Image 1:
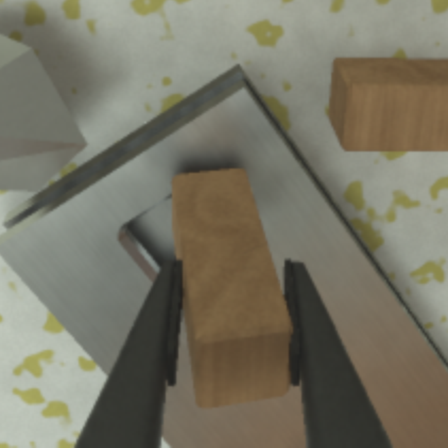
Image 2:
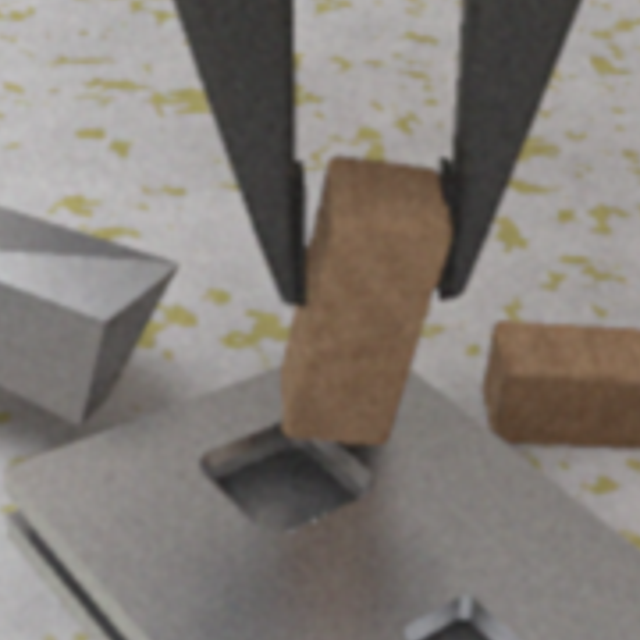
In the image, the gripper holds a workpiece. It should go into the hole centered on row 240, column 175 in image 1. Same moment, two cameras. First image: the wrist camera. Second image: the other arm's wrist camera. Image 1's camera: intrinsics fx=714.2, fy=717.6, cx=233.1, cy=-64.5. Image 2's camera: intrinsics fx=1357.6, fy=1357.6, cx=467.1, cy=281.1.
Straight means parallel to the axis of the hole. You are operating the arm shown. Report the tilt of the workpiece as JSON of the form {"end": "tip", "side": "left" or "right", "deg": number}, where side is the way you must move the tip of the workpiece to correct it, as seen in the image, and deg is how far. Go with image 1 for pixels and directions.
{"end": "tip", "side": "right", "deg": 5}
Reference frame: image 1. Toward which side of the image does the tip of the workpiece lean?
Left
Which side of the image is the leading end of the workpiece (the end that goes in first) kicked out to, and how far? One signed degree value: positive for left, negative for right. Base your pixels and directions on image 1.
5°
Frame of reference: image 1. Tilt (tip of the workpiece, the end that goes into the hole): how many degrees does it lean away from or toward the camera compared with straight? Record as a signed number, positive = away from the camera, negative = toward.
-7°
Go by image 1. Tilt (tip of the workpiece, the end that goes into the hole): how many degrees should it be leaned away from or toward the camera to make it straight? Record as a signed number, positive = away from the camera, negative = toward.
7°
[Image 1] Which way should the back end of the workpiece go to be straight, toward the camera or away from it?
Toward the camera, by 7°.
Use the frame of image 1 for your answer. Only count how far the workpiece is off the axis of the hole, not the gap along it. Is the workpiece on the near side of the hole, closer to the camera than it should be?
Yes
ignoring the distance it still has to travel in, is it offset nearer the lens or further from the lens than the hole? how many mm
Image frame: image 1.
nearer the lens, 13 mm
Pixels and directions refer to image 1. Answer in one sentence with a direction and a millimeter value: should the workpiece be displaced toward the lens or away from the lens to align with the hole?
It should be displaced 13 mm away from the lens.
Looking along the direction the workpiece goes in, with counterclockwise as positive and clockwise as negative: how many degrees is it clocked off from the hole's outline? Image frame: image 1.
-33°
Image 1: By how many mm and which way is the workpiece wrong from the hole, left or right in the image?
8 mm right
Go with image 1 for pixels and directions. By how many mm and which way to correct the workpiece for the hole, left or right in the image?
8 mm left
